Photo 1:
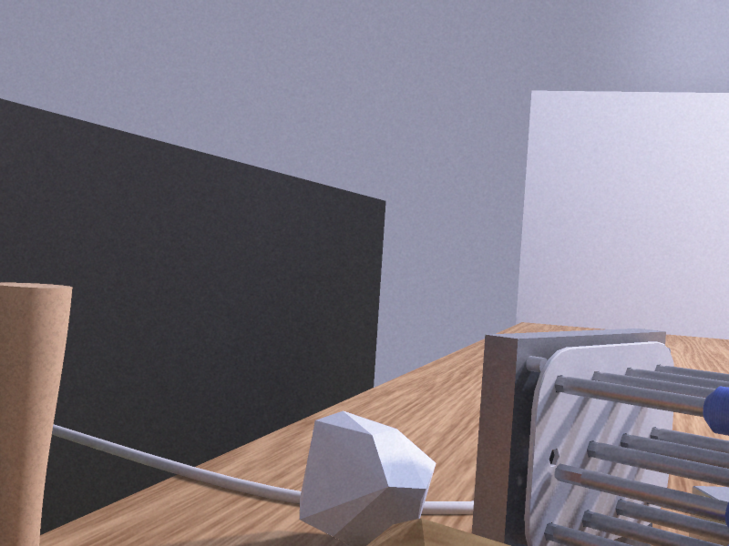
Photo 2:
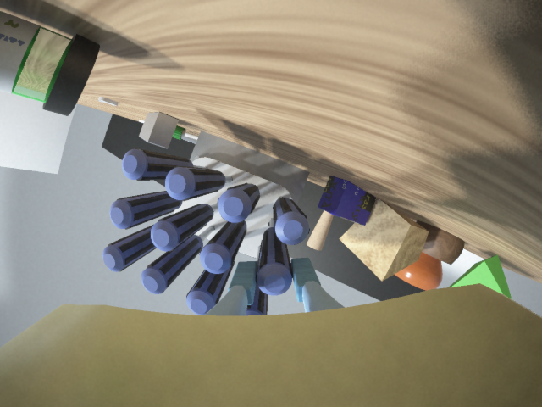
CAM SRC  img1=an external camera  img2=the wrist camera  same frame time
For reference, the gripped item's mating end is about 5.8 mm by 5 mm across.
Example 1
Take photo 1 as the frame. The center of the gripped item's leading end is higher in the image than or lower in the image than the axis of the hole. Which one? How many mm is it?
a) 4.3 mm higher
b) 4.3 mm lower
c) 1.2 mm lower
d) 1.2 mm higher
b
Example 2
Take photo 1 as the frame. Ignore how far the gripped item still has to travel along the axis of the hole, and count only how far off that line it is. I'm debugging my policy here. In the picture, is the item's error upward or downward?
Downward
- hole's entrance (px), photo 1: (554, 457)
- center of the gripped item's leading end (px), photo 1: (557, 471)
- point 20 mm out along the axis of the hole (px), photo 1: (609, 469)
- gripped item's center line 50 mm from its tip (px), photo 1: (706, 506)
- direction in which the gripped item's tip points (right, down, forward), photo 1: [-0.74, -0.06, 0.67]
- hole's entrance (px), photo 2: (270, 224)
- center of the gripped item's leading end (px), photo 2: (272, 220)
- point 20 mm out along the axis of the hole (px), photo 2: (270, 229)
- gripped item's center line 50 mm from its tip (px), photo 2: (273, 233)
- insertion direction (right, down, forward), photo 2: [0.00, -0.12, 0.99]
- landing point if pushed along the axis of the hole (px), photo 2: (272, 220)
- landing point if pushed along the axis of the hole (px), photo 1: (553, 470)
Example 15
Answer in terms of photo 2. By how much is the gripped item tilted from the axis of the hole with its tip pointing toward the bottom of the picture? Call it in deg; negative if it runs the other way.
0
